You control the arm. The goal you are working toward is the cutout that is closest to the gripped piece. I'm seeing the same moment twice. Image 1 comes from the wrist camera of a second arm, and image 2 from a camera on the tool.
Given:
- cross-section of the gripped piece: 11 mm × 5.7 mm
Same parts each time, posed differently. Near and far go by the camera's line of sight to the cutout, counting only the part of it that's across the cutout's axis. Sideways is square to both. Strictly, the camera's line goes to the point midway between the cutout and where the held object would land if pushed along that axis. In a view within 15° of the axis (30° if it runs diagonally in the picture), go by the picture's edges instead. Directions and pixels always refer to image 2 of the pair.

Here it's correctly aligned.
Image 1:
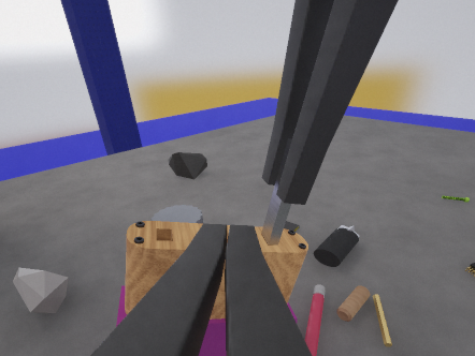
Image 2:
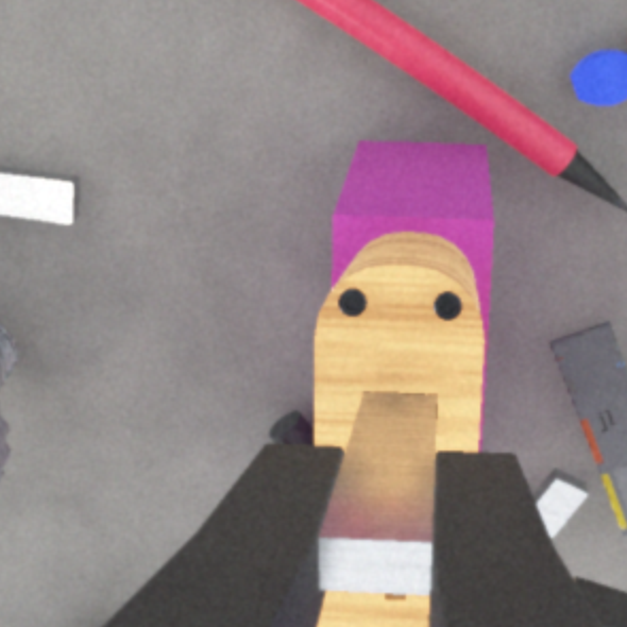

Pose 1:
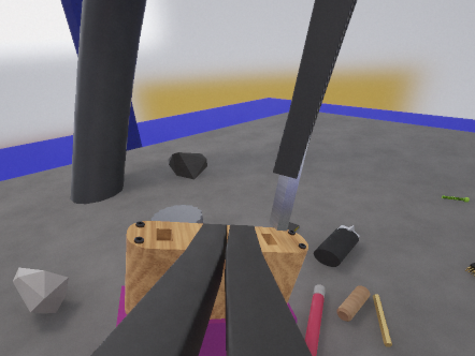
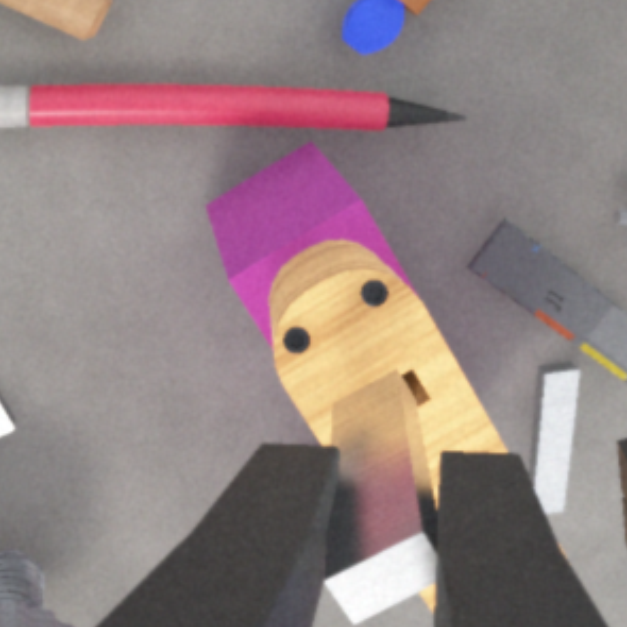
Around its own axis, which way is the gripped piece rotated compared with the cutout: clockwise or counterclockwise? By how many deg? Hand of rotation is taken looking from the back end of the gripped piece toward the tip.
1° clockwise
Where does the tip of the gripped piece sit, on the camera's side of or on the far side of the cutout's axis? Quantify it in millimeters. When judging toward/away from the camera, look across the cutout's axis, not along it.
3.5 mm to the camera's side
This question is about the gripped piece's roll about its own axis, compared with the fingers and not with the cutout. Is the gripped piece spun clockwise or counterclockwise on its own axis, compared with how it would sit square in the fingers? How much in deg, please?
30° counterclockwise
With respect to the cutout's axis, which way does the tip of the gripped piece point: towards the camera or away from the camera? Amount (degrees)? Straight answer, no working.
1° towards
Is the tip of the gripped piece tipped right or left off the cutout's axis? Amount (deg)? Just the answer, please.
7° right
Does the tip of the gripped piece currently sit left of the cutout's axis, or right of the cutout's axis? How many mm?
2.3 mm left

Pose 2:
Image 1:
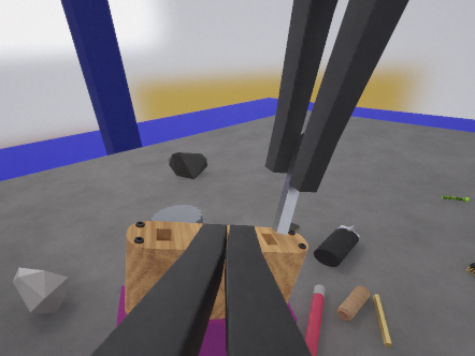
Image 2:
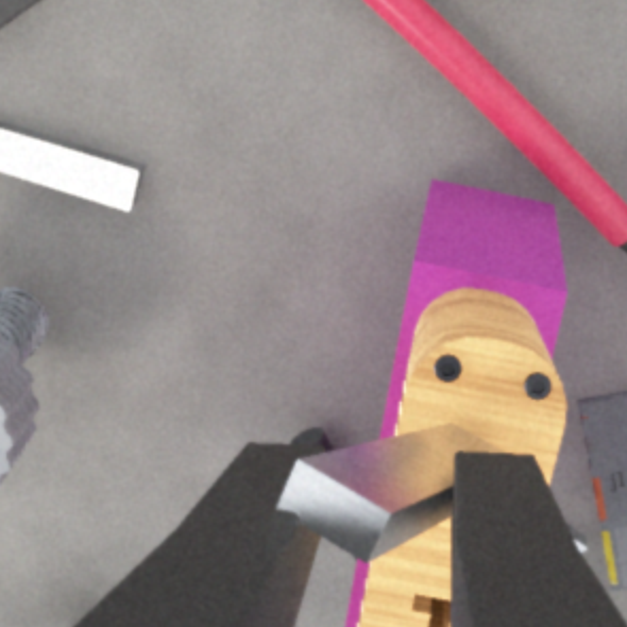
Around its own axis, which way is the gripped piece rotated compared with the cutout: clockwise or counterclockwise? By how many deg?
13° clockwise
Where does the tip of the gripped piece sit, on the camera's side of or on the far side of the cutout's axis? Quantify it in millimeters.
4.8 mm to the camera's side
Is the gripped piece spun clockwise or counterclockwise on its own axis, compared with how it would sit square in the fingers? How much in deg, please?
24° clockwise
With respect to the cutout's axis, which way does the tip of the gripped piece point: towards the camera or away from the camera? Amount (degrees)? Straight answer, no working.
15° away
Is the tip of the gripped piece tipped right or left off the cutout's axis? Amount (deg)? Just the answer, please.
16° right
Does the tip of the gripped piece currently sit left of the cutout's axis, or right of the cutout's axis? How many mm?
0.5 mm right
